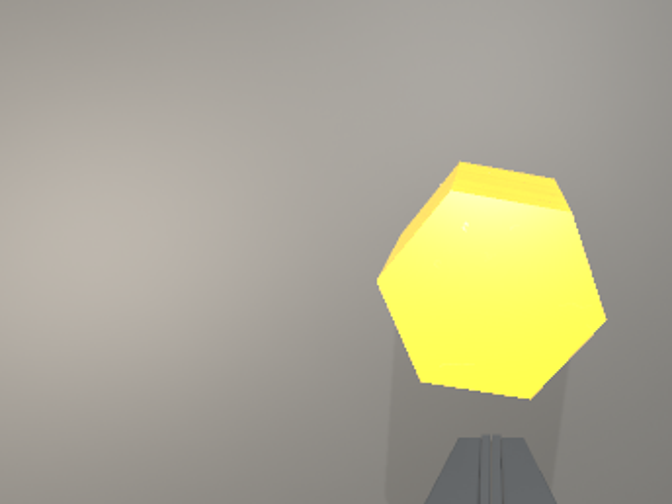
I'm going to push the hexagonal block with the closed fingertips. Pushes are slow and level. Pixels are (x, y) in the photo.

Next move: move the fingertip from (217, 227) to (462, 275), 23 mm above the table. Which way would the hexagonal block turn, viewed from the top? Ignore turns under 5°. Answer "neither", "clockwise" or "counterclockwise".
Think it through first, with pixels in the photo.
In the photo, it goes mostly right.
The center of mass is at (492, 272). Projected to the push's height, it's at (492, 282).
The push's line passes through the center of mass.
Pushing right, through the center of mass, slides it with almost no turn.
Answer: neither
